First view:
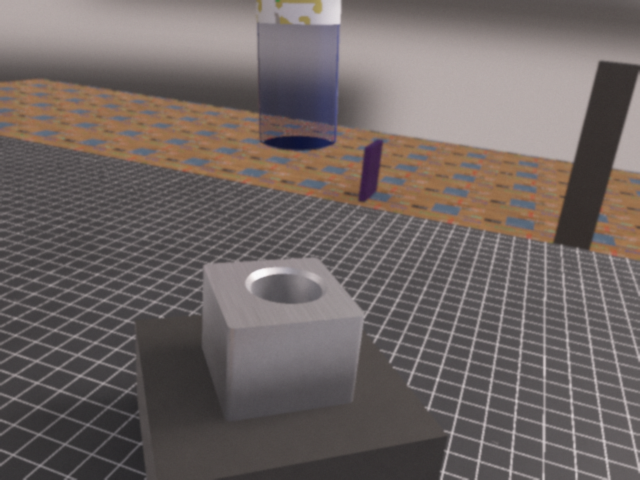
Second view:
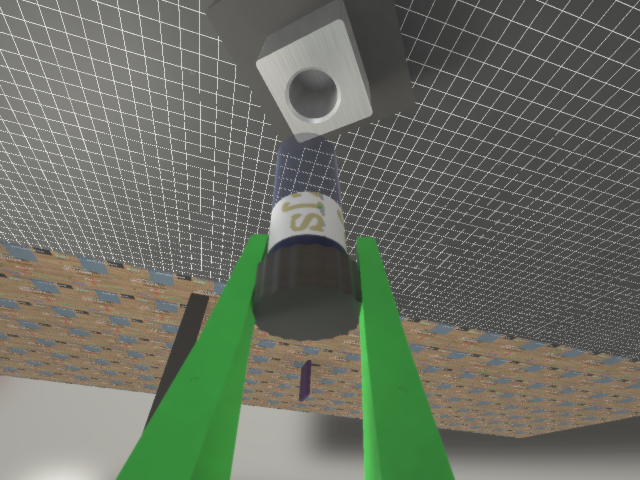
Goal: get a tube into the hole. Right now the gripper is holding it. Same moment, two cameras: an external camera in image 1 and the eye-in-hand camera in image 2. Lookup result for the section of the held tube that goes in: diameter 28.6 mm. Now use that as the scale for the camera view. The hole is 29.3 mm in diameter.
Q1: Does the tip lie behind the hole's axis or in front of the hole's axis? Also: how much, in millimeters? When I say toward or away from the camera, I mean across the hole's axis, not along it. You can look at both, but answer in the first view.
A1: Behind, 2.8 mm

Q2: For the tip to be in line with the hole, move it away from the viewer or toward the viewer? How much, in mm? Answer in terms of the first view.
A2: Toward, 2.8 mm

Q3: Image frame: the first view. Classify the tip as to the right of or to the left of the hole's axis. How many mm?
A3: Right, 0.1 mm

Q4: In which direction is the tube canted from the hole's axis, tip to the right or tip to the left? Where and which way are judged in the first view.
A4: Right

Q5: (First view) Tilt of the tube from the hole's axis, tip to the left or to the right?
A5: Right

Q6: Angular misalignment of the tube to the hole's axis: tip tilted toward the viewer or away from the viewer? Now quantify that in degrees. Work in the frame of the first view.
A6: 0°

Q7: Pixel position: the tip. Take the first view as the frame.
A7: (298, 142)

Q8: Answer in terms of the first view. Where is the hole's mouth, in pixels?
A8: (286, 284)

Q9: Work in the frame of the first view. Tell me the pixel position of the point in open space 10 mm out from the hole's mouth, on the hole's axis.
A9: (288, 261)

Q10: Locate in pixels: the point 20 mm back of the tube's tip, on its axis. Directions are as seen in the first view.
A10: (298, 87)

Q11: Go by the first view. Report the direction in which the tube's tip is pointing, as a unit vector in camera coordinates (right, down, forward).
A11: [-0.02, 0.93, 0.37]

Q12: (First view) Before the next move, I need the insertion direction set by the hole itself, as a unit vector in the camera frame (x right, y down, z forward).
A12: [-0.09, 0.93, 0.36]

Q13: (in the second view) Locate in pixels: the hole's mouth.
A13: (312, 97)

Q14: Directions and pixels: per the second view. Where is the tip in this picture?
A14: (306, 158)

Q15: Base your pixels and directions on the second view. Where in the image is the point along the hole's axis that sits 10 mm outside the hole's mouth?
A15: (312, 105)

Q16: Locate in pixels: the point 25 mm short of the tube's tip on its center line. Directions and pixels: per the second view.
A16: (307, 191)

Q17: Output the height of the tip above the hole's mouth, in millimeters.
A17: 57.3 mm

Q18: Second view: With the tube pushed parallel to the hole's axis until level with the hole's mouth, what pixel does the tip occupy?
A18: (313, 101)

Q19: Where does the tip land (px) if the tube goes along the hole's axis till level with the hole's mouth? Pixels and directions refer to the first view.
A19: (287, 281)
